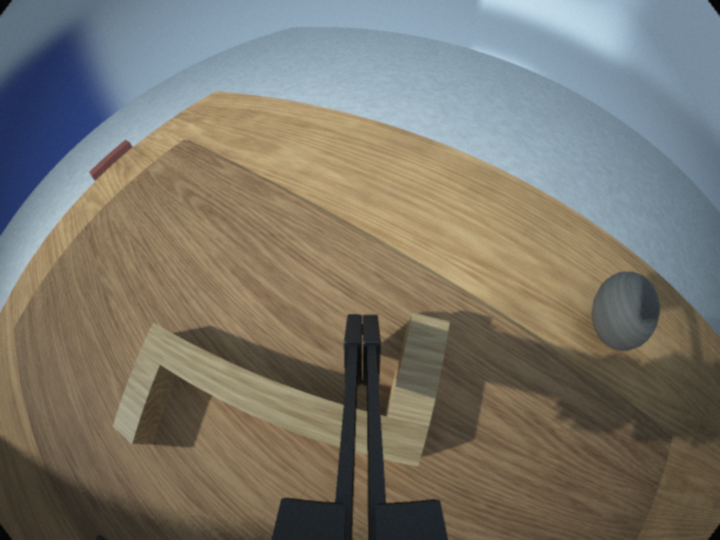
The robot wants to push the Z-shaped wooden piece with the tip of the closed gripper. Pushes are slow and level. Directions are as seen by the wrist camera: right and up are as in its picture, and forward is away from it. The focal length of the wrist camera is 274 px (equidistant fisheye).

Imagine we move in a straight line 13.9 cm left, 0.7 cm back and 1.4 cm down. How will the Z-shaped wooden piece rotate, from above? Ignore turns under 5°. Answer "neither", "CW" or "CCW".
CCW

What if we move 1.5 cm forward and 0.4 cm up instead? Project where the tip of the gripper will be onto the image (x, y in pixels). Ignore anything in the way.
(362, 320)

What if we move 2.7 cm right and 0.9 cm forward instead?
(411, 330)

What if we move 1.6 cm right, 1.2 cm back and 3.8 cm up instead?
(397, 258)

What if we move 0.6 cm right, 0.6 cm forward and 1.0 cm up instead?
(373, 314)
